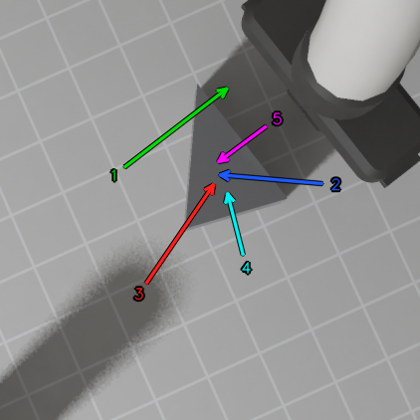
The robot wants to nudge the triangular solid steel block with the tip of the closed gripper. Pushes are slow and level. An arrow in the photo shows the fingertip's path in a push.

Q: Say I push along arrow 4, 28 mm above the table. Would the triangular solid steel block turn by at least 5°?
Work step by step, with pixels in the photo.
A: The push goes from (242, 254) to (227, 194).
In the photo, it goes mostly up.
The center of mass is at (221, 173).
The push's line passes through the center of mass.
Pushing up, through the center of mass, slides it with almost no turn.
Answer: No
